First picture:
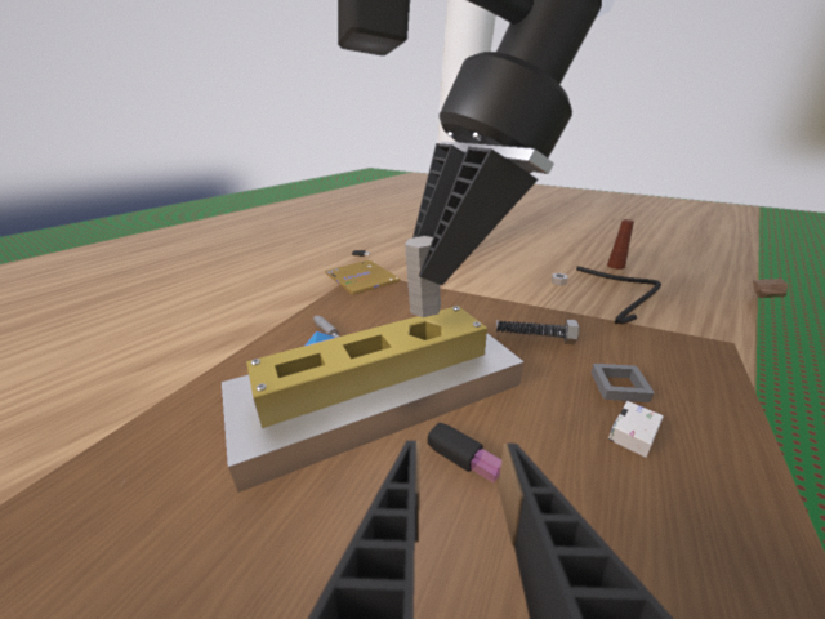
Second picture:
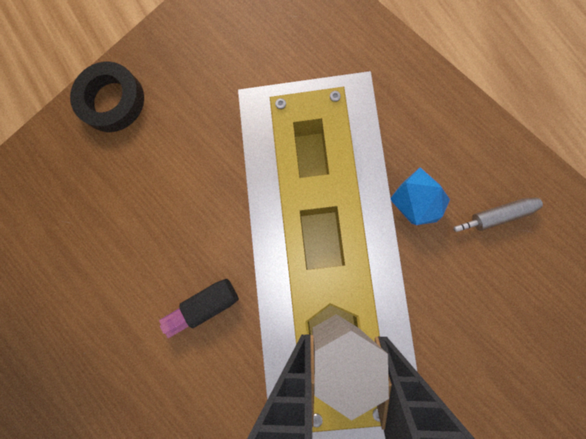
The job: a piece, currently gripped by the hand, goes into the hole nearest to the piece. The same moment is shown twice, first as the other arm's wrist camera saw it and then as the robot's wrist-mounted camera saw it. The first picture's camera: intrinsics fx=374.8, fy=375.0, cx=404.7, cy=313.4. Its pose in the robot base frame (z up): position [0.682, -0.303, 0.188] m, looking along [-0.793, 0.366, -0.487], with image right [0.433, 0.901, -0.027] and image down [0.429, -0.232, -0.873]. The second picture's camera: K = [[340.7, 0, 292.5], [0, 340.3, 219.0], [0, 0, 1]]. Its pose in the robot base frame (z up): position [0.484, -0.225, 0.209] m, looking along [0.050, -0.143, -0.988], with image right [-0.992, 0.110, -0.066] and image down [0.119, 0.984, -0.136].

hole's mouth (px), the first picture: x=425, y=329
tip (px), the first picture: x=425, y=309
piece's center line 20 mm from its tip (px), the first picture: x=424, y=283
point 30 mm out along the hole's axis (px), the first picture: x=425, y=292
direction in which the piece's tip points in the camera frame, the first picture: [0.08, 0.87, 0.48]
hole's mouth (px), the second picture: x=334, y=334
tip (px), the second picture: x=336, y=342
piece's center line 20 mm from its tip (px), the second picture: x=341, y=352
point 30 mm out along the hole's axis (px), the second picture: x=338, y=350
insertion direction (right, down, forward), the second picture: [0.07, 0.14, 0.99]
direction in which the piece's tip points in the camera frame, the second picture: [0.04, 0.18, 0.98]
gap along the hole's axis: 16.3 mm
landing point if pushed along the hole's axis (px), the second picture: x=334, y=334
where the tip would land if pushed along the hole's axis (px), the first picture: x=425, y=329
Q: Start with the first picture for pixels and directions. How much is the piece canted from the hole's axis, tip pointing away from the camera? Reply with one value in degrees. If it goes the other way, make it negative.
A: 0
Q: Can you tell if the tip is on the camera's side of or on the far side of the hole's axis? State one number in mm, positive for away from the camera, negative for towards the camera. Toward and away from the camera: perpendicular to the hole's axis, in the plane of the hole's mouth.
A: 0.1
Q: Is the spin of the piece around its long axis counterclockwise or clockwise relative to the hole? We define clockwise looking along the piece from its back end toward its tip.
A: clockwise
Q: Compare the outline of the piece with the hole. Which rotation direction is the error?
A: Clockwise
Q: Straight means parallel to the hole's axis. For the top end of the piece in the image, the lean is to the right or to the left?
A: left
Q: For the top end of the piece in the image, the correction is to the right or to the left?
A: right
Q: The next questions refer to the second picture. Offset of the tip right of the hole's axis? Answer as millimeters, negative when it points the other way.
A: 0.1
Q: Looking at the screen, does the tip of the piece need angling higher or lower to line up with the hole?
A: Higher
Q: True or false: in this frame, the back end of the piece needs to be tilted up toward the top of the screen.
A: False
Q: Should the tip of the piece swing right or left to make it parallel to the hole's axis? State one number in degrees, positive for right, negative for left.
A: 1
